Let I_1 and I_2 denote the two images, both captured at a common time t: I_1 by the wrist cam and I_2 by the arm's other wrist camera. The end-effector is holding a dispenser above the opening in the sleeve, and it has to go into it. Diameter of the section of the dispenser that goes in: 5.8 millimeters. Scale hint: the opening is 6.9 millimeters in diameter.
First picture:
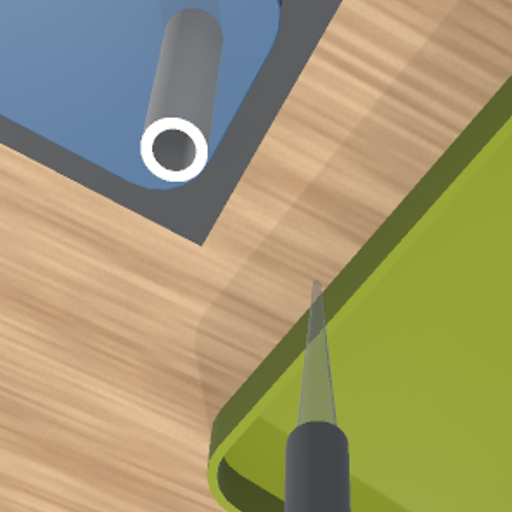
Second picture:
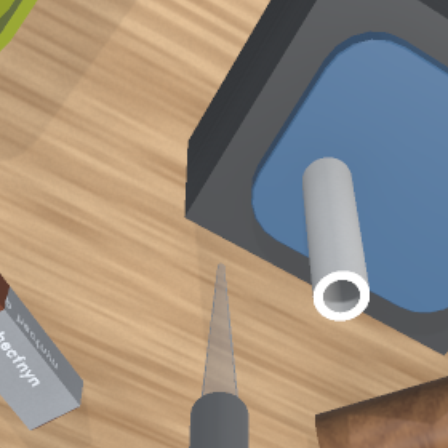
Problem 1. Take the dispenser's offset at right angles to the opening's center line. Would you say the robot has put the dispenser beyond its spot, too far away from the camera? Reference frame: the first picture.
Yes
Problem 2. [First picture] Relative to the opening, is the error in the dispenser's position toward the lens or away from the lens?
Away from the lens
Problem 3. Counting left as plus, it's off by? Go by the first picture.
-23.8 mm
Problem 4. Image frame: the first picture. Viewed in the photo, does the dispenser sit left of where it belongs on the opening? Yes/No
No
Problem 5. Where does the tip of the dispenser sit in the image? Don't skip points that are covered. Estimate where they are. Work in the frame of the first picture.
[316, 283]
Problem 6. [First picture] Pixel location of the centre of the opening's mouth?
[174, 150]
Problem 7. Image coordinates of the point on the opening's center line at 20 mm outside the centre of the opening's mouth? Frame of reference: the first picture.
[163, 209]
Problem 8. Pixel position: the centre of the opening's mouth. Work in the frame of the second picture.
[341, 296]
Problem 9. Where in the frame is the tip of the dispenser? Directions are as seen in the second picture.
[221, 266]
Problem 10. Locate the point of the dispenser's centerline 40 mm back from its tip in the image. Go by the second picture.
[219, 403]
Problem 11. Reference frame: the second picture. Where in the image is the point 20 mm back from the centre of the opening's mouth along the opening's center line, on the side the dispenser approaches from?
[349, 356]
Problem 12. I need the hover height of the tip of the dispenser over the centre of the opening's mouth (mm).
15.3 mm
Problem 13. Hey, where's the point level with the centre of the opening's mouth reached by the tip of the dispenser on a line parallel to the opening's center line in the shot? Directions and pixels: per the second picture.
[221, 222]
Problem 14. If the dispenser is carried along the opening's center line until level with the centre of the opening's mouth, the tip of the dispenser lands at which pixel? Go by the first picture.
[316, 236]
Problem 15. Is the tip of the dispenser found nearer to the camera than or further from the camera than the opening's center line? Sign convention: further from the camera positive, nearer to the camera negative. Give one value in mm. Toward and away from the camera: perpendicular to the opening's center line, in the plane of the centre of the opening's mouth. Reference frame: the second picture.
-16.6
